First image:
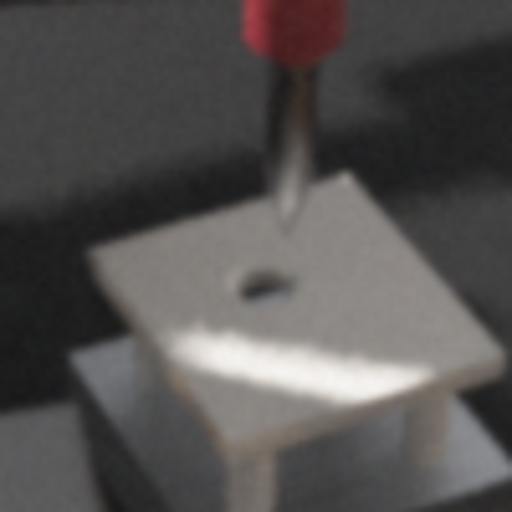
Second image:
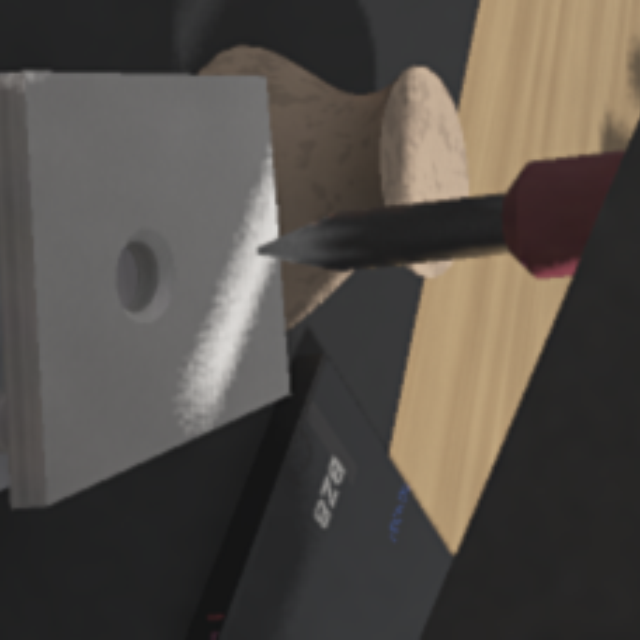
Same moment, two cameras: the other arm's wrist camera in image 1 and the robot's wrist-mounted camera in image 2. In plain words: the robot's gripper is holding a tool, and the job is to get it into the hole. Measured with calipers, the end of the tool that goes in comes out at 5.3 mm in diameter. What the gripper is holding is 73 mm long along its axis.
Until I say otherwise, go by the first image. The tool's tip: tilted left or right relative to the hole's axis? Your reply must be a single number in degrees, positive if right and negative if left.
0
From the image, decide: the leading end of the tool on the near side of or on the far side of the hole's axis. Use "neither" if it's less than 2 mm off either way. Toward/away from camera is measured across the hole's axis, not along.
Near side
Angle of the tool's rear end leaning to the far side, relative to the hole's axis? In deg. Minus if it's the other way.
0
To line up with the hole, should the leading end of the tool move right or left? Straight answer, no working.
Left
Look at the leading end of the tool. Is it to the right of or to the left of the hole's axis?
Right
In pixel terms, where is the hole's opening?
(264,281)
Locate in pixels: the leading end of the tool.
(286,234)
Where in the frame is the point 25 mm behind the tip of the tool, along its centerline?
(294,40)
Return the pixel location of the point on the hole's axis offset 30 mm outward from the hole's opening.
(271,56)
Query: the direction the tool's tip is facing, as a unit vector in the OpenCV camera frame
[0.02, 0.75, 0.66]
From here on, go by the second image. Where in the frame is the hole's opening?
(146,275)
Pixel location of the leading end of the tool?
(258,250)
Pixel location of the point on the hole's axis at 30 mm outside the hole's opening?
(471,239)
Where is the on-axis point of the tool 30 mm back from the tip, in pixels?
(582,214)
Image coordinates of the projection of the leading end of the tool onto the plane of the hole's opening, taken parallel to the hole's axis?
(168,261)
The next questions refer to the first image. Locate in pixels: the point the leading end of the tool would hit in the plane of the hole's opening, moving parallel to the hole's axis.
(284,296)
